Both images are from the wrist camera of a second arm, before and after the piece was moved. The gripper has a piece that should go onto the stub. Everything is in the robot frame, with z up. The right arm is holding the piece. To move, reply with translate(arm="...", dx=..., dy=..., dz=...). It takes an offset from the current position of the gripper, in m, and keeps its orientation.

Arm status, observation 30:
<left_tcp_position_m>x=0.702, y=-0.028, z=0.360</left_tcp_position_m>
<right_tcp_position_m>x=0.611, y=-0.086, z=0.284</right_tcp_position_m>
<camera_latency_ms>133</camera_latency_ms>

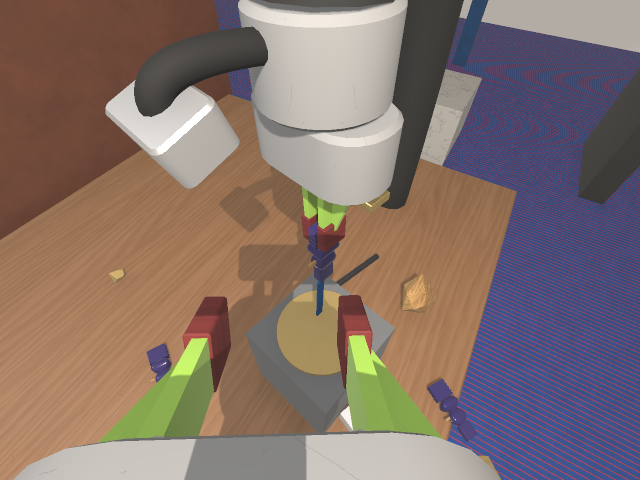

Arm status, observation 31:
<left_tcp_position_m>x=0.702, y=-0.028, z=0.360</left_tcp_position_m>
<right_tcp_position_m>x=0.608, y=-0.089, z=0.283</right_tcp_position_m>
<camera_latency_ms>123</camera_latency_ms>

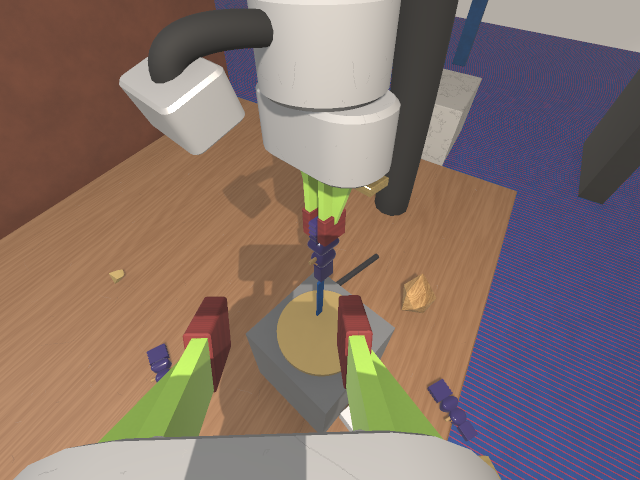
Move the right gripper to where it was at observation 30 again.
translate(arm="right", dx=0.003, dy=0.003, dz=0.001)
